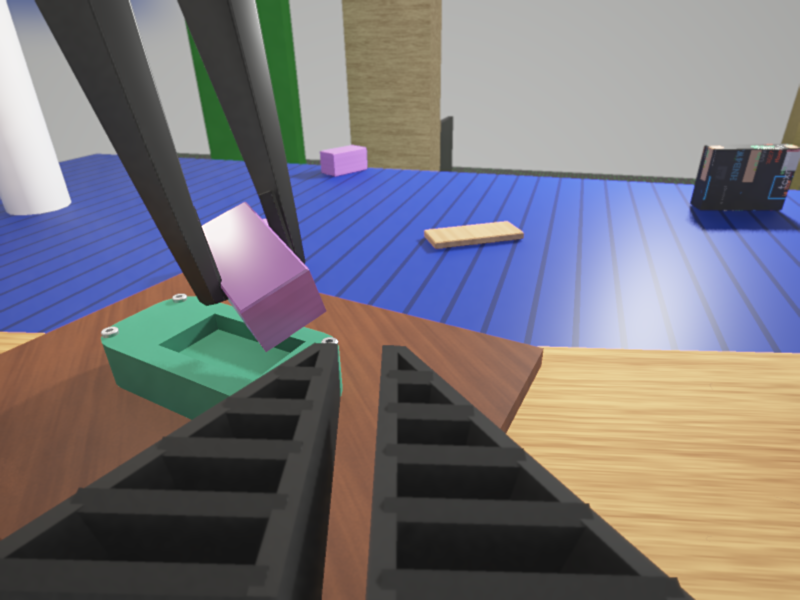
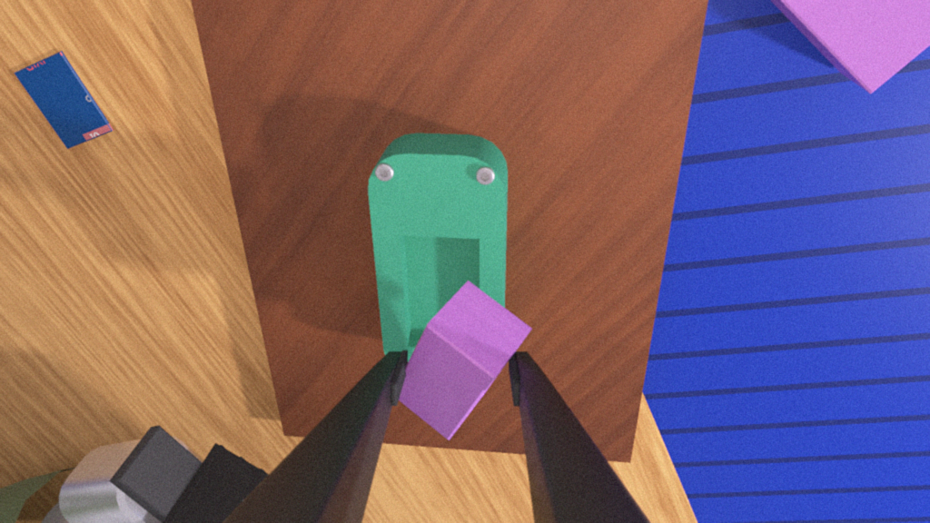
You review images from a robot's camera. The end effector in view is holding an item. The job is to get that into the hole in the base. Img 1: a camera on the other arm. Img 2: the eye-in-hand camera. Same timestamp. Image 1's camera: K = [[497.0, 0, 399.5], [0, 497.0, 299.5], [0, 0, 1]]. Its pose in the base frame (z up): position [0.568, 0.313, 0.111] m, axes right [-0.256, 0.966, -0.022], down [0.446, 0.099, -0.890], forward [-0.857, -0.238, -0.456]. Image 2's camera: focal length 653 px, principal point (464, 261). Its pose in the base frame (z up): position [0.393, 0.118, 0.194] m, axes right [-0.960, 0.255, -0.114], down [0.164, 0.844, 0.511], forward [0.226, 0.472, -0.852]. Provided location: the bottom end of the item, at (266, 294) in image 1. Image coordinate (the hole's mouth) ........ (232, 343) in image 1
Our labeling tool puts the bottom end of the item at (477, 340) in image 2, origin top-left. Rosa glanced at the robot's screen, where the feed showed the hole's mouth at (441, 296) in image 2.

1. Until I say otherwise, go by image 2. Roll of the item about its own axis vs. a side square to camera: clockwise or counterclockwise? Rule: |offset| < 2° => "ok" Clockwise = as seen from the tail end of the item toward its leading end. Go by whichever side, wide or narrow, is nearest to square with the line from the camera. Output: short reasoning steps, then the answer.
Across its leading end, its midline runs from (449, 319) to (505, 361)
Square to the camera, that would run from (450, 317) to (504, 363)
So it's rolled about 5° counterclockwise
Answer: Counterclockwise
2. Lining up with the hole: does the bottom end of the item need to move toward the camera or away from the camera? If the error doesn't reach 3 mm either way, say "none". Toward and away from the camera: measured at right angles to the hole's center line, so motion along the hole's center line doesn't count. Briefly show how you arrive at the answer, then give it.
Image 2: leading end at (477, 340), hole at (441, 296)
Image 1: leading end at (266, 294), hole at (232, 343)
Let g be the gap along the axis, d the offset away from image 2's camera, and s the offset to the right in image 2
s ≈ 13.6 mm
In image 2 it looks 10.2 mm out along the axis: 0.57 g + 0.82 d - 0.05 s = 10.2
In image 1 it looks 13.2 mm out along the axis: 0.87 g - 0.44 d + 0.23 s = 13.2
Solving: g = 13.5 mm, d = 3.9 mm
Answer: Toward
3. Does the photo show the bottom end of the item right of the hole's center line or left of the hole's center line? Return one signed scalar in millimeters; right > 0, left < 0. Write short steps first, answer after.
Leading end at (477, 340), hole at (441, 296)
Gap along the axis ≈ 13.5 mm
Pushed straight in, it lands at (481, 314)
Its miss has a component of 42.8 px right
Scale that way ≈ 3.15 px/mm
Offset = 42.8 / 3.15 = 13.6 mm
Answer: 13.6
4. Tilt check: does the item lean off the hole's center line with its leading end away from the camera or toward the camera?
Toward
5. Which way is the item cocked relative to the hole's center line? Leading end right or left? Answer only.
Right
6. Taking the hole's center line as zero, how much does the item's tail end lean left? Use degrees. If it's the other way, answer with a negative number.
24
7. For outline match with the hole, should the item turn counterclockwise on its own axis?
Yes
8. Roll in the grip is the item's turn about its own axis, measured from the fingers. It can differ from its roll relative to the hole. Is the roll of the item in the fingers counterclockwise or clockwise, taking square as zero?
Clockwise
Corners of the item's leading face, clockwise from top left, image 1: (214, 278), (266, 247), (324, 312), (267, 351)
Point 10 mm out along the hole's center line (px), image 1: (226, 316)
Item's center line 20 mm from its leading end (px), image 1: (244, 254)
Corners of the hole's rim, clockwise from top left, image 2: (399, 235), (479, 239), (479, 351), (407, 346)
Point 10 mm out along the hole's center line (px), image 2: (436, 314)
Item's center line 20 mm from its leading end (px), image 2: (440, 384)
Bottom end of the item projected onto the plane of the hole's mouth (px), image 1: (272, 330)
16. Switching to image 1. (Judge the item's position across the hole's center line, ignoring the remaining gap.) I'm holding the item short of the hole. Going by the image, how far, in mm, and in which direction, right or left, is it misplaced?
13.6 mm, right
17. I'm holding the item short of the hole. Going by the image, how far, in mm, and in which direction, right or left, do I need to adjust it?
13.6 mm, left
